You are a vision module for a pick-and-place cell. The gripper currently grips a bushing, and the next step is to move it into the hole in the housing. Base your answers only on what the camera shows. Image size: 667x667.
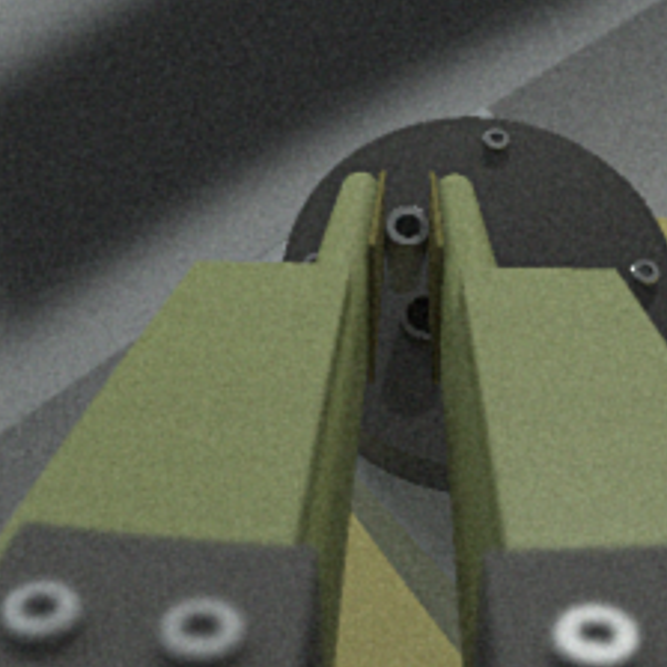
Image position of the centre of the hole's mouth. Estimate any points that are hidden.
x=427, y=313
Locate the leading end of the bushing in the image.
x=401, y=275
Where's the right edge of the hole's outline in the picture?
x=447, y=314
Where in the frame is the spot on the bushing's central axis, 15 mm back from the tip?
x=406, y=242
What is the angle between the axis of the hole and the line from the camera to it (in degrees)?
27
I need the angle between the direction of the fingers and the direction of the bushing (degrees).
43
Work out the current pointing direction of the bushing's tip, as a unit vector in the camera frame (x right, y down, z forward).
[-0.07, 0.42, 0.90]
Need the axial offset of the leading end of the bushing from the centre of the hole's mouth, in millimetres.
10
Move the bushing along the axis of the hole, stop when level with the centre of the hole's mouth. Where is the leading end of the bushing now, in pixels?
x=401, y=298
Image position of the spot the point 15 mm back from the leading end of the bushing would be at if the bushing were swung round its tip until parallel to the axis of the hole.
x=402, y=234
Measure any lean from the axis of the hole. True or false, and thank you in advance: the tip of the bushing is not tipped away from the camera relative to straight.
False
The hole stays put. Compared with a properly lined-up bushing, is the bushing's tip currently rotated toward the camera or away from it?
The tip is rotated 6° away from the camera.
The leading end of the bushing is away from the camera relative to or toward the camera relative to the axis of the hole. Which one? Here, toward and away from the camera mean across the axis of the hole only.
Away
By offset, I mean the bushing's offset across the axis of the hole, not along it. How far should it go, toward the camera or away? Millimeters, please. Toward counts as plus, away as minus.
+3 mm
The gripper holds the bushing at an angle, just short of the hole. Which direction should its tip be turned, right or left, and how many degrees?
Right, 3 degrees
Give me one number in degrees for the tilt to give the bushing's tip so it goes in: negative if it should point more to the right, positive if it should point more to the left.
-3°
